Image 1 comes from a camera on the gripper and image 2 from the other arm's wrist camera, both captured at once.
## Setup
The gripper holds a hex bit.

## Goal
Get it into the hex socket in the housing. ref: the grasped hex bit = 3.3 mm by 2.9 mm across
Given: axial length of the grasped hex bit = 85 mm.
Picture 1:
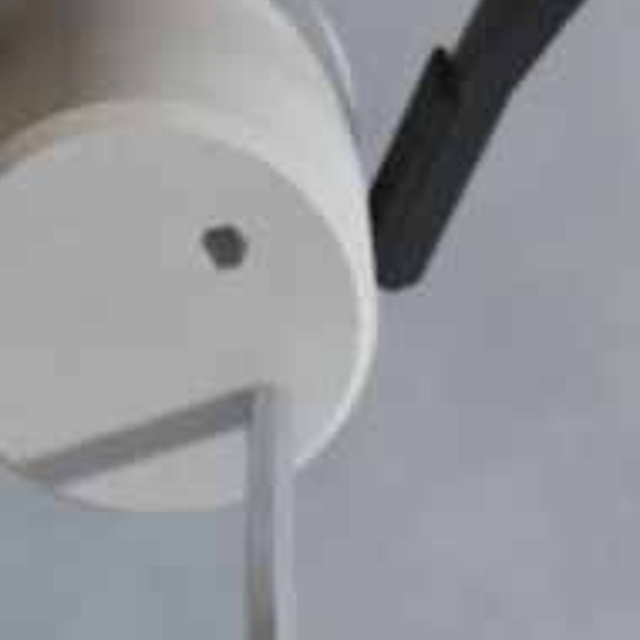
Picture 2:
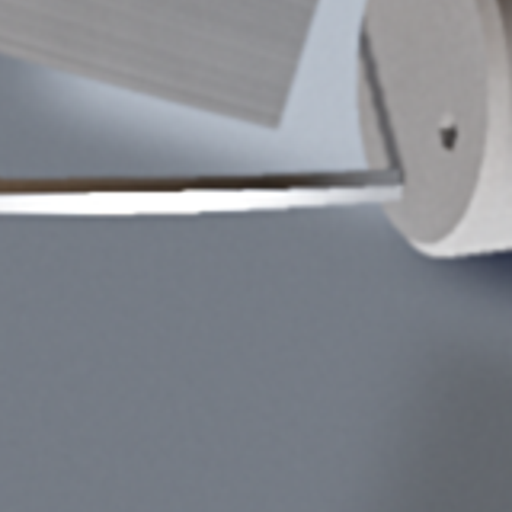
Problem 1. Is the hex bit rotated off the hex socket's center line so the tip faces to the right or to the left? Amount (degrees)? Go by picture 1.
Right, 2°

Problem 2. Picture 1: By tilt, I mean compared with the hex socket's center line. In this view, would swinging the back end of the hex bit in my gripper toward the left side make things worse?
Yes

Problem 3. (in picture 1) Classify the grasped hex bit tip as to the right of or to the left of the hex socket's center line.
Right

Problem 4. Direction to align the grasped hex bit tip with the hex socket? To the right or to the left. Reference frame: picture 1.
Left

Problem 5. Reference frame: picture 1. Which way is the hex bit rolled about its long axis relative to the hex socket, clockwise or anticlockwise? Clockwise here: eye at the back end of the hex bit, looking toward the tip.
Anticlockwise

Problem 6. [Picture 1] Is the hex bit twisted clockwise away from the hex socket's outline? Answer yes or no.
No

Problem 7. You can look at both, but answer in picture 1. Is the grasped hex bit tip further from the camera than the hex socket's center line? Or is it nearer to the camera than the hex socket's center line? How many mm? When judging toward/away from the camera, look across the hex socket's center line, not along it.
Further, 11.4 mm

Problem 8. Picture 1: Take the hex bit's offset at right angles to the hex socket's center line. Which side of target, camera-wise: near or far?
Far.

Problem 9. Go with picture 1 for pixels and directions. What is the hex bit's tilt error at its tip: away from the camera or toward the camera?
The tip is off by 2° toward the camera.
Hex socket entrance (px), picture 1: [222, 248]
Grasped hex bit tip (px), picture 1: [269, 401]
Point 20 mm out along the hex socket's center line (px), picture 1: [226, 418]
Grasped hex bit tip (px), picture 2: [398, 184]
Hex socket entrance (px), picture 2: [448, 131]
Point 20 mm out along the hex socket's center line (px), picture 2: [218, 141]
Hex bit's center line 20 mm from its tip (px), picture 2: [190, 191]
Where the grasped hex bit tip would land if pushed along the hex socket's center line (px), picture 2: [400, 183]
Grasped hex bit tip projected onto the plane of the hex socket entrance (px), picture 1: [269, 399]
